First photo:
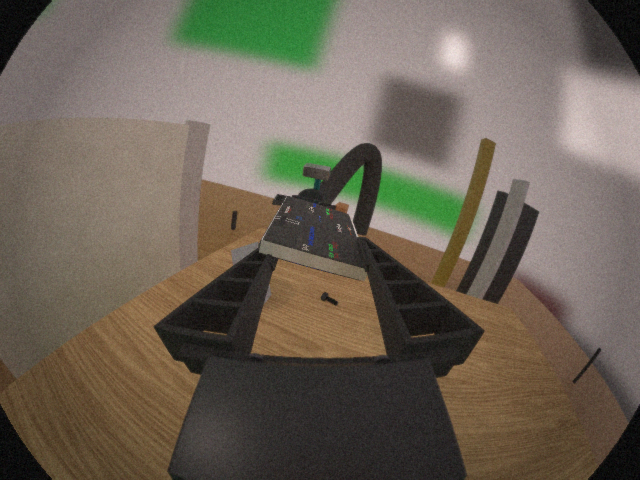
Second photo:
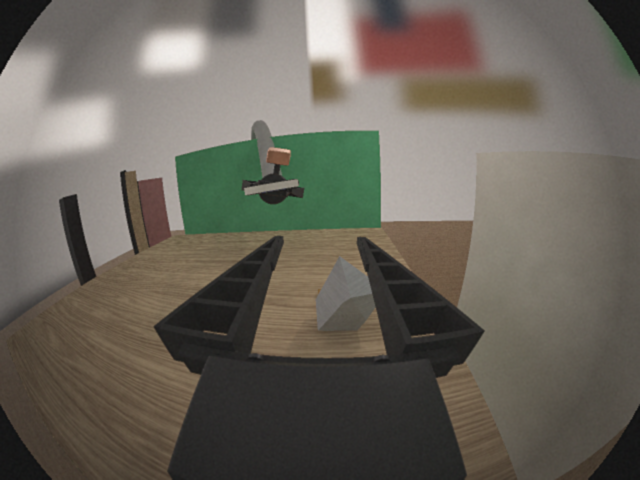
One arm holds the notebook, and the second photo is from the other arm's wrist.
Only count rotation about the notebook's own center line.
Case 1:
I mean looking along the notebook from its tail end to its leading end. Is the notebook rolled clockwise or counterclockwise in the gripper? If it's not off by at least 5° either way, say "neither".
Clockwise
